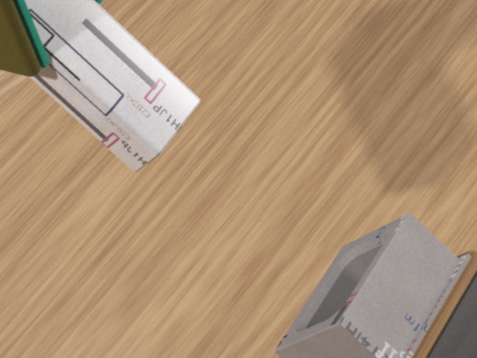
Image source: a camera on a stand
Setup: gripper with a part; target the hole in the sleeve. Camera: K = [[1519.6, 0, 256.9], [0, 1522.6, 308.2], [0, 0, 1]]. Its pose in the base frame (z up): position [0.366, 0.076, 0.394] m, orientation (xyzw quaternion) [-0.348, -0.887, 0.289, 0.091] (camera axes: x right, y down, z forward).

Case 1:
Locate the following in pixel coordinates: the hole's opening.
(340, 282)
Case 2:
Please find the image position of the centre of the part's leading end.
(168, 136)
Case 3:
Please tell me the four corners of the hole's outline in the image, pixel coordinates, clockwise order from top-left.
(344, 255), (386, 234), (337, 311), (296, 329)
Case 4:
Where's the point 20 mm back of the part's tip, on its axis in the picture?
(111, 84)
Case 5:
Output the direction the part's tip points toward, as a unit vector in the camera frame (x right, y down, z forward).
[0.72, 0.65, 0.23]
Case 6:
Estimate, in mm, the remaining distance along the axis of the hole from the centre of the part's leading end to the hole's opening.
60.9 mm
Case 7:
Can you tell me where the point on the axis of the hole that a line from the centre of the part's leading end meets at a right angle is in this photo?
(175, 129)
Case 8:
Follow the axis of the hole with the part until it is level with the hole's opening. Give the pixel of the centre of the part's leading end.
(333, 288)
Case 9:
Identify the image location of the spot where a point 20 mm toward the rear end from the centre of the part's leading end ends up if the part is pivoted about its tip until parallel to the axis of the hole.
(111, 84)
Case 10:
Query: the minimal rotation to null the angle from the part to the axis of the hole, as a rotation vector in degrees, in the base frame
[0, 0, 0]
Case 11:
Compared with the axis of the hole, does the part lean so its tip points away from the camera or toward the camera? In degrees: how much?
0 degrees
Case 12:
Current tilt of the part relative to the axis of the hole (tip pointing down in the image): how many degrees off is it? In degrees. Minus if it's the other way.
0
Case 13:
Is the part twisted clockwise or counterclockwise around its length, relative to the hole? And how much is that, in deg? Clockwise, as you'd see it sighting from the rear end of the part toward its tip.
0 degrees
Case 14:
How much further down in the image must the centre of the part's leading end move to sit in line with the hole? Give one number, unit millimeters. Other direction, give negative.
-2.6
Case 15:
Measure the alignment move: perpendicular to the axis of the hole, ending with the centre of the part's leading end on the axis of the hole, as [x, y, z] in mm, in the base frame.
[-2.1, 0.6, 1.6]
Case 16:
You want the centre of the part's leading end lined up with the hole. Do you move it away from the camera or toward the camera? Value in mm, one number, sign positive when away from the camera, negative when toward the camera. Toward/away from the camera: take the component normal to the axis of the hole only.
-0.7
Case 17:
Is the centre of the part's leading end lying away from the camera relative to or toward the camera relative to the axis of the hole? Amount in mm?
0.7 mm away
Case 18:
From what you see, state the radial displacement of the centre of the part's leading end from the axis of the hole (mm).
2.7
